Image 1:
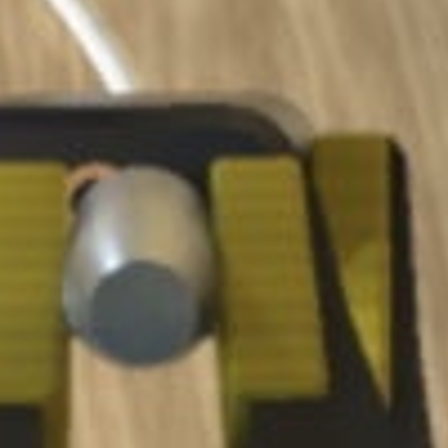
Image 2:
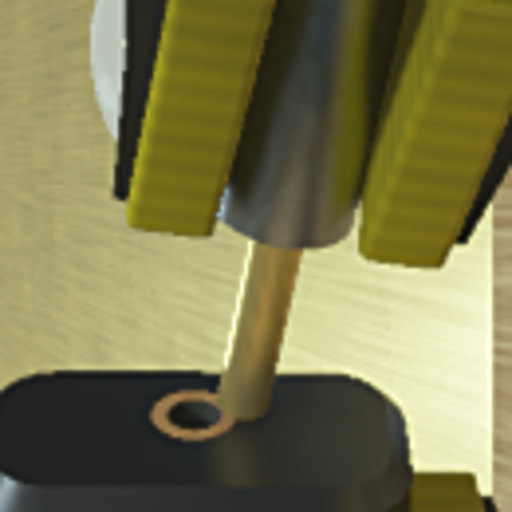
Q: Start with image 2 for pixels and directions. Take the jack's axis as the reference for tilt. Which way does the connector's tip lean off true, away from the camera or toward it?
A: Away
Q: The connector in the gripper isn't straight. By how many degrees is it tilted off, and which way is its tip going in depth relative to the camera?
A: 3°, tip away from the camera
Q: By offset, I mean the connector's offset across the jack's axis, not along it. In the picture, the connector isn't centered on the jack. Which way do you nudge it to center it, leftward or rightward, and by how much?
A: Leftward, 3.6 mm
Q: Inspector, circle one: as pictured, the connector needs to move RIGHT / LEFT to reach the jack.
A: Left
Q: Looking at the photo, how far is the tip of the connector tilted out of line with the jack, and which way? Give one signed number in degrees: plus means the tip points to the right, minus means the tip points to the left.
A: -9°
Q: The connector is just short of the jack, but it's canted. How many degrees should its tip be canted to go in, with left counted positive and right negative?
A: -9°
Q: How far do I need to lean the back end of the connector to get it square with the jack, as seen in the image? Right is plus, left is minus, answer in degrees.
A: -9°
